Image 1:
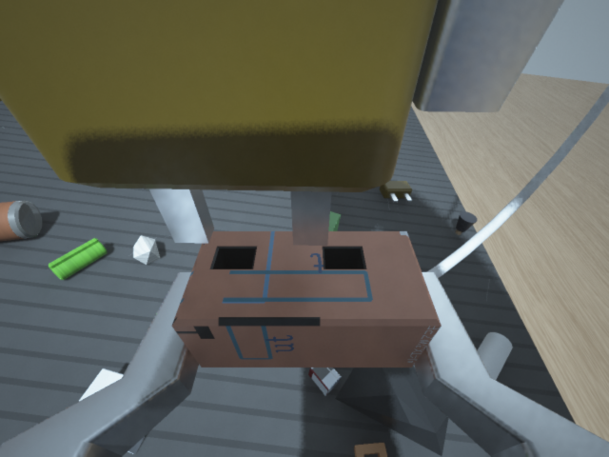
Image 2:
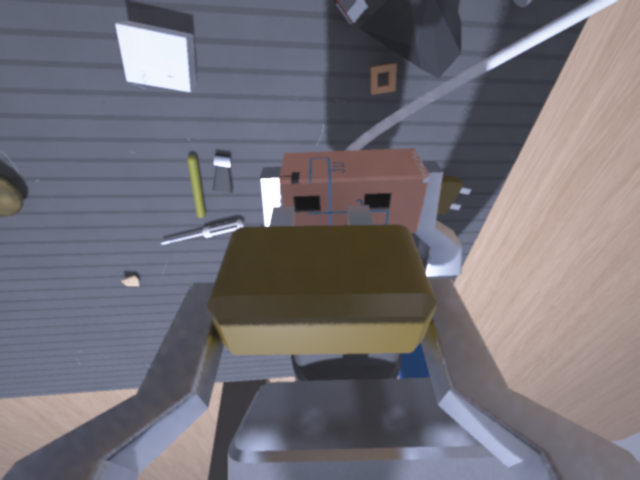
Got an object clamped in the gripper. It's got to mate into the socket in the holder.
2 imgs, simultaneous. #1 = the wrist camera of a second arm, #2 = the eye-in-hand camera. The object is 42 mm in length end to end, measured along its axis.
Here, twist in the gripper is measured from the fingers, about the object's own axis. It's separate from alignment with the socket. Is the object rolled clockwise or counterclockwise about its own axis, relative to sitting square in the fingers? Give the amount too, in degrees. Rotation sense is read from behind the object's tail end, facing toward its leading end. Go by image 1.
0°

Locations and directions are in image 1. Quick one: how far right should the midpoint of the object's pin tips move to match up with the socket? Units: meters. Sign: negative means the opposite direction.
0.006

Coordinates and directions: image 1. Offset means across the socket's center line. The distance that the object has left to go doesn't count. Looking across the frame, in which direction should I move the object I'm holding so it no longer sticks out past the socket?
To the right.

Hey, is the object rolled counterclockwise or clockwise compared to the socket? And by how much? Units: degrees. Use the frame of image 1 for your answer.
2° clockwise

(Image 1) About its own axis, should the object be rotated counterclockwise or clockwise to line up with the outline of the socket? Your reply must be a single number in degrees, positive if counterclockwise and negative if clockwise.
2

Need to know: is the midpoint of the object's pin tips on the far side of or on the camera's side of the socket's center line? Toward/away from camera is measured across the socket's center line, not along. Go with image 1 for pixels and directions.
far side

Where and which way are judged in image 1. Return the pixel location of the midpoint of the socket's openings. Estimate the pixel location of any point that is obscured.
(289, 257)

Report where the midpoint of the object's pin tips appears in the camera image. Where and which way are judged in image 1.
(253, 238)

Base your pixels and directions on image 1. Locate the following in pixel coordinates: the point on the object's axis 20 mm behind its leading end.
(234, 140)

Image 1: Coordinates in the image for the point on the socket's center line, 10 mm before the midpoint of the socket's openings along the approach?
(286, 220)

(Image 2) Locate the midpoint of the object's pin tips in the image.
(320, 210)

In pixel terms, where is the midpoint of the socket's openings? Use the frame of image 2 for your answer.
(342, 202)

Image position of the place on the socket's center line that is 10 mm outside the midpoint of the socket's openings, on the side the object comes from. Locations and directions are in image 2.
(344, 222)

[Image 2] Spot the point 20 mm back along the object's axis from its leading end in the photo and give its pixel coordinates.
(321, 257)

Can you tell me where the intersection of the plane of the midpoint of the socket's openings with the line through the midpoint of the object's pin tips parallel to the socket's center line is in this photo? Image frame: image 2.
(320, 201)

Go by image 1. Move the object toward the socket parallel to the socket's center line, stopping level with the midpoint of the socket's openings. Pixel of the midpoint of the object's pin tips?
(256, 254)

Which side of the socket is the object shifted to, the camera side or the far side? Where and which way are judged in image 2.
The camera side, 1 mm.

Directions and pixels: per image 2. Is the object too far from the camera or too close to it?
Too close to the camera, by 1 mm.
